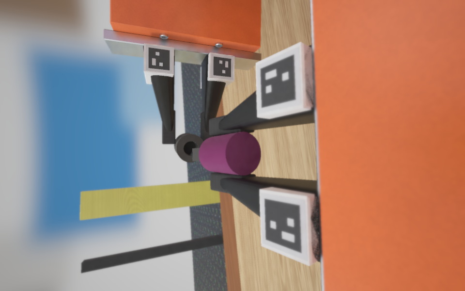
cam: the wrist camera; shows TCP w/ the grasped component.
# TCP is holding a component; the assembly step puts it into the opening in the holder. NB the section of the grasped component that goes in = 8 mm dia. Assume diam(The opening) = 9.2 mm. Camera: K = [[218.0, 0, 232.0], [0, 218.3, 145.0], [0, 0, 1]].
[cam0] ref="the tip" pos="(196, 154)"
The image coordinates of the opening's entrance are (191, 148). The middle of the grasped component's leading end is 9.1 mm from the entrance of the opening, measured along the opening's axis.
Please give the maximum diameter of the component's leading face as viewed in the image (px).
13
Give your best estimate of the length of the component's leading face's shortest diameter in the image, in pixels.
12
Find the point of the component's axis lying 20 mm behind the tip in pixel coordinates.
(211, 154)
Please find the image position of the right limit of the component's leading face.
(202, 154)
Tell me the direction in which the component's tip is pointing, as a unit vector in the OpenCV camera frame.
[-0.53, 0.05, 0.85]
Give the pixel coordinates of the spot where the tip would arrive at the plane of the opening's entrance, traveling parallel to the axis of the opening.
(194, 152)
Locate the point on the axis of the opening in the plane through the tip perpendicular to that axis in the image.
(193, 149)
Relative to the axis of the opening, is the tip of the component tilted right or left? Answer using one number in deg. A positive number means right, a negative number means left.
-13
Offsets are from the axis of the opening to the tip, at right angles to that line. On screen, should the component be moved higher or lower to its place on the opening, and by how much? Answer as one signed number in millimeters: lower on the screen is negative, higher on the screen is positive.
+3.0 mm
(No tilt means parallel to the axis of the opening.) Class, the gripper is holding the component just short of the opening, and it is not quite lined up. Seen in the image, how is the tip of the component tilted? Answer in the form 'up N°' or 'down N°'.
down 7°
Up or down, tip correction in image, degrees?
Up 7°
